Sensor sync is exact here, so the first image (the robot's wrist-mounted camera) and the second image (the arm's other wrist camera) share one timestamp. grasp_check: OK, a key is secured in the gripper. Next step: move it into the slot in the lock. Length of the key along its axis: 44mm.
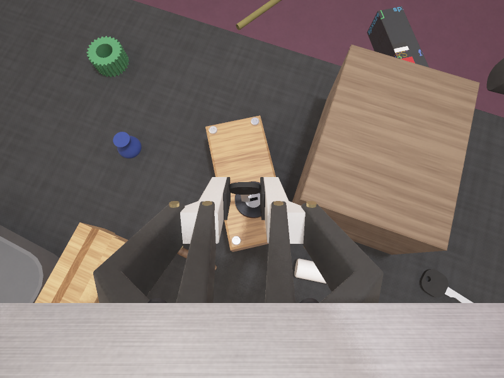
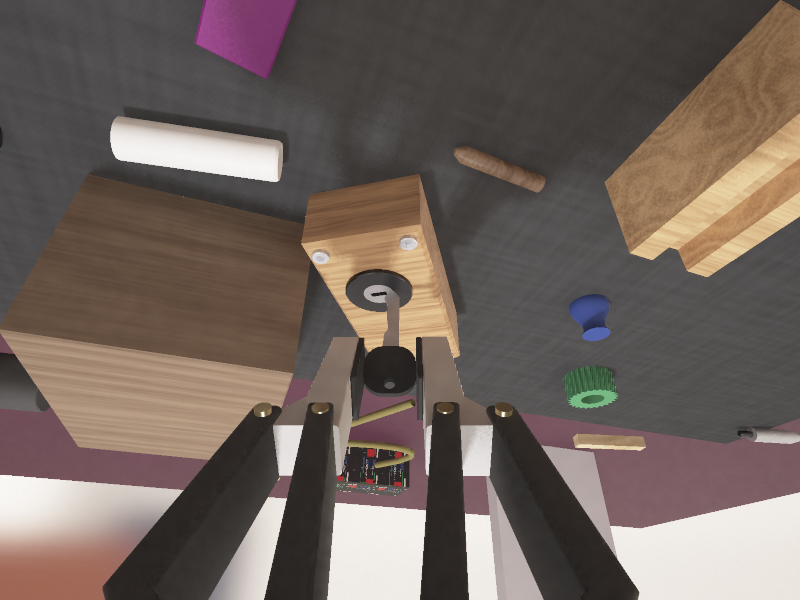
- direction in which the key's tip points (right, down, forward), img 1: [0.00, 0.25, 0.97]
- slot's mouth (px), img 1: (253, 199)
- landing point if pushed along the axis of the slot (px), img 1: (246, 200)
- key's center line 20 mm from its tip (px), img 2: (390, 336)
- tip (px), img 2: (391, 292)
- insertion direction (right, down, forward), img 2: [0.01, -0.82, 0.57]
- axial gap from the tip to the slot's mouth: 0 mm
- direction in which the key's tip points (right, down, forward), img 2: [0.01, -0.82, 0.57]

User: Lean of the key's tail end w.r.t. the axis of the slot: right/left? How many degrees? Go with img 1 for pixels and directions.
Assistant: 0.0°

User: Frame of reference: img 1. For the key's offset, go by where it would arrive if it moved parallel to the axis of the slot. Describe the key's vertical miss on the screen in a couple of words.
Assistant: Too far down

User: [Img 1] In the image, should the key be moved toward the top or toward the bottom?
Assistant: Top
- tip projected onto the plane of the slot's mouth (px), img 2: (391, 292)
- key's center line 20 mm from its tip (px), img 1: (245, 194)
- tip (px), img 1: (246, 200)
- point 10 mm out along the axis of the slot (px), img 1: (253, 196)
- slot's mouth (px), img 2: (379, 294)
